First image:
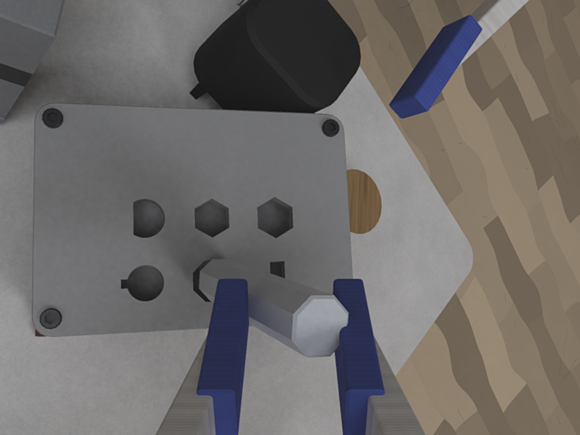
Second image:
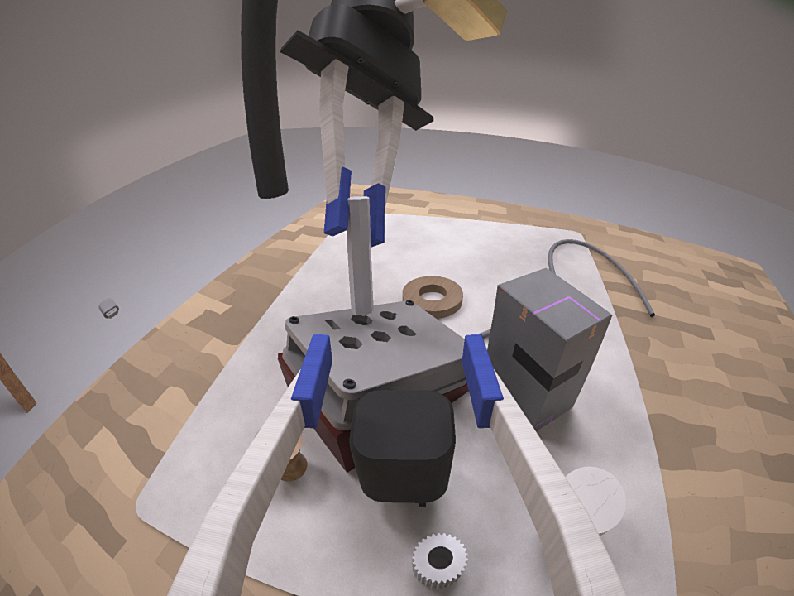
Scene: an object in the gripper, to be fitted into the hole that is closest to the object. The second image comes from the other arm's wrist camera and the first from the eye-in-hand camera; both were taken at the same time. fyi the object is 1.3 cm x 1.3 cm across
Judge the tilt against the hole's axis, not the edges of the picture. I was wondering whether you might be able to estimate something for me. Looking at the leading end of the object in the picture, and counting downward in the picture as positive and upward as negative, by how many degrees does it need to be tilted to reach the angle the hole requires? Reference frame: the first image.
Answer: +10°

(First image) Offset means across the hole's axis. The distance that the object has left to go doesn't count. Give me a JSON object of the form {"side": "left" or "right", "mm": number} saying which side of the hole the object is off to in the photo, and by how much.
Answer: {"side": "right", "mm": 0.8}

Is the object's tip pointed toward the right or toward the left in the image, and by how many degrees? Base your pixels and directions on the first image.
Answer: Toward the left, 9°

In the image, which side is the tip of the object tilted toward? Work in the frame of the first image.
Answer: Left

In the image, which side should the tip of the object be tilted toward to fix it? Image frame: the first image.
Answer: Right
